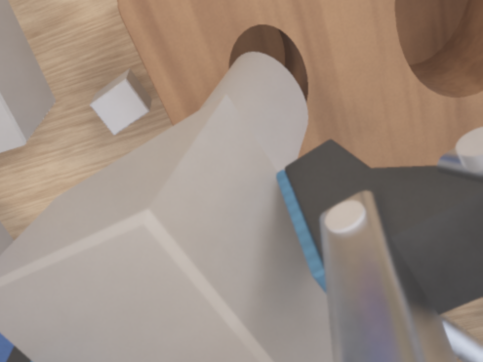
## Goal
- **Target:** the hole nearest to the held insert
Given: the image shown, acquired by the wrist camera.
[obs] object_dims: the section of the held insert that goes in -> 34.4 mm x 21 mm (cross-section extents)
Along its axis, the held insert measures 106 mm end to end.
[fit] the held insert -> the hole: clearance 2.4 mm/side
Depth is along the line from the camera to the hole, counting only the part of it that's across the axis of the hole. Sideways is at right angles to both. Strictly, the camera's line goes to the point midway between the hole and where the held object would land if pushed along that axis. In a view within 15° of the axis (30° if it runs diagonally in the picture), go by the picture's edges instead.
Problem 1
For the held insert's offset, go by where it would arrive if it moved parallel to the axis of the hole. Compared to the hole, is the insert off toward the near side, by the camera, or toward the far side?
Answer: Toward the far side, 1.1 mm.
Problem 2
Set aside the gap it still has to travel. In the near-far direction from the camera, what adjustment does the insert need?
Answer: Move it nearer the camera.
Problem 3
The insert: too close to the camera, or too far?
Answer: Too far
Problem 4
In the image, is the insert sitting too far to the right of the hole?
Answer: No
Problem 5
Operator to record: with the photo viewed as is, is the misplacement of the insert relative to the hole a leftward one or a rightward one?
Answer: Leftward
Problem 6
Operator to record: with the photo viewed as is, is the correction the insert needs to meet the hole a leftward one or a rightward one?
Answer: Rightward
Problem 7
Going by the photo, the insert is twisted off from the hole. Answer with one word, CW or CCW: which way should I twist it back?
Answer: CW
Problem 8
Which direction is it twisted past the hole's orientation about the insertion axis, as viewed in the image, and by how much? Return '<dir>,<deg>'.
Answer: counterclockwise,13.4
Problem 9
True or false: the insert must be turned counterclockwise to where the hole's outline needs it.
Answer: False
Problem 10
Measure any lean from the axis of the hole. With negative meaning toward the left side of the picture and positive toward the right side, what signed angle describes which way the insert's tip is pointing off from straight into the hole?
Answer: +20.2°
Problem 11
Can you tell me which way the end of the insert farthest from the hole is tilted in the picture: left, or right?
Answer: Left
